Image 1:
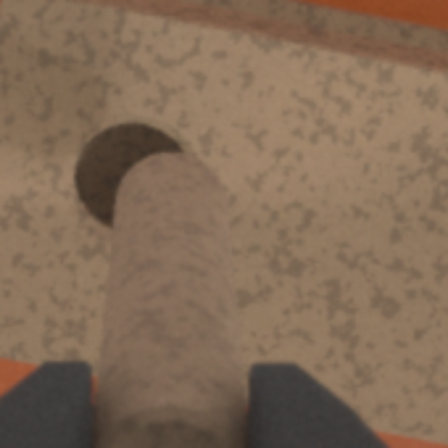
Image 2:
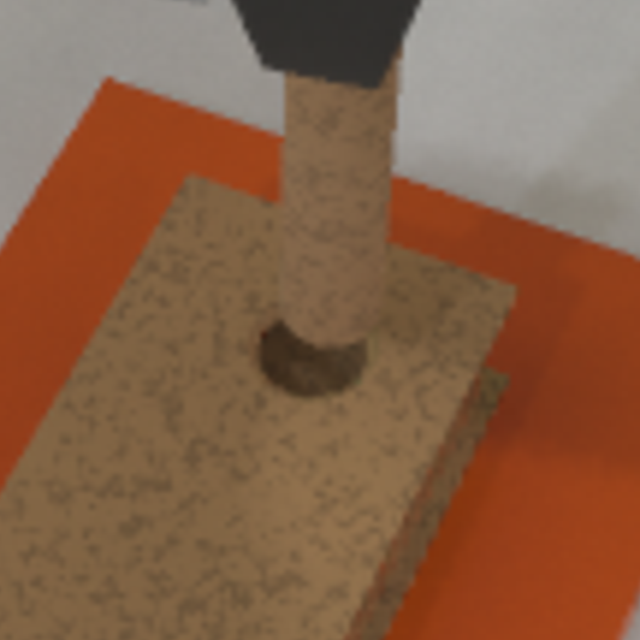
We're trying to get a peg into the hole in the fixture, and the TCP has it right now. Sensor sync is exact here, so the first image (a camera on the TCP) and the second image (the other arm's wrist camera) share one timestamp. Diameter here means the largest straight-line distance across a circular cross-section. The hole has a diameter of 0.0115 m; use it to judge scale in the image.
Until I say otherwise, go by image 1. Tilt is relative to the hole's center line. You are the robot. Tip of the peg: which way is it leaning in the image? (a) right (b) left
b

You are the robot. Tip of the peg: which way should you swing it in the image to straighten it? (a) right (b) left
a

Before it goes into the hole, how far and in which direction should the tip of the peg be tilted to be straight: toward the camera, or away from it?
3° toward the camera

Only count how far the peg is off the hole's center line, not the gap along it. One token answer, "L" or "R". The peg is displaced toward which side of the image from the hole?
R

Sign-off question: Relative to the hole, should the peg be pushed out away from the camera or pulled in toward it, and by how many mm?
Out away from the camera, 3.3 mm

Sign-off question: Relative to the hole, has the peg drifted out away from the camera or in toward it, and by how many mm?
In toward the camera, 3.3 mm

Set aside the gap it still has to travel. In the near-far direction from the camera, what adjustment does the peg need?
Move it farther from the camera.
